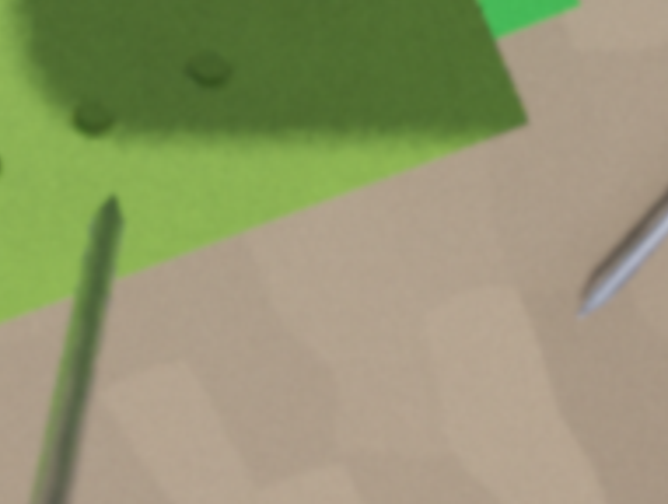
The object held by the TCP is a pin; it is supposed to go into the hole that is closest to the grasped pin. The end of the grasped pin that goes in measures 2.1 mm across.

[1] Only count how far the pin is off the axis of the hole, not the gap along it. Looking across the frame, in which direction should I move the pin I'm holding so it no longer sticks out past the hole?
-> To the left.
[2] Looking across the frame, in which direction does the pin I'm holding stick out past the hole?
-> To the right.
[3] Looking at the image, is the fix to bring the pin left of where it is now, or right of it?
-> The fix is to bring it left.
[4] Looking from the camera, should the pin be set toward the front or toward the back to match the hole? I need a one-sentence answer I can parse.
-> It should be set toward the front.
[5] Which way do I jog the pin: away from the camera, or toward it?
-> toward
